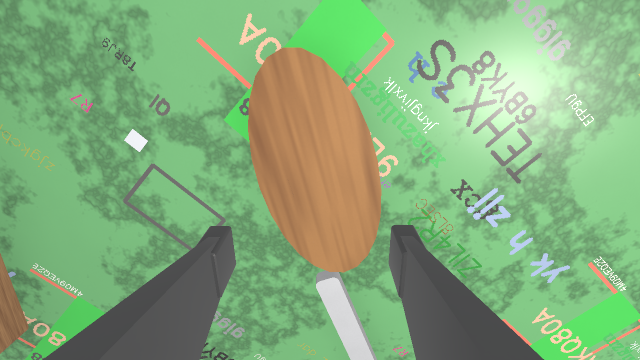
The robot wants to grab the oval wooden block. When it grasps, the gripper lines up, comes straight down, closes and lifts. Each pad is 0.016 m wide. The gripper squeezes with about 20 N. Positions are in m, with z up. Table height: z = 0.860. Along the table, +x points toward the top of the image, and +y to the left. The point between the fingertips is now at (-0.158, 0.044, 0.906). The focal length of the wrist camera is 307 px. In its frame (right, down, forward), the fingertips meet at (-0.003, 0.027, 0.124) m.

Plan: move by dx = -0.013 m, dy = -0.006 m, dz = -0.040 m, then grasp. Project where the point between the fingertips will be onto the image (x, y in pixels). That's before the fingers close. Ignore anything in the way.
(326, 226)

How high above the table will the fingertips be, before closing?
0.006 m

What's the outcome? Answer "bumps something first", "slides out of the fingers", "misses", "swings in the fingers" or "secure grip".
secure grip

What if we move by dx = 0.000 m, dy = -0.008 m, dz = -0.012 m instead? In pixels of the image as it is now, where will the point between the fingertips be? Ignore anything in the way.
(331, 230)

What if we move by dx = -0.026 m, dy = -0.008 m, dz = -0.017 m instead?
(330, 271)

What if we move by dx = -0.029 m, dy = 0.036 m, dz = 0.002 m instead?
(228, 306)
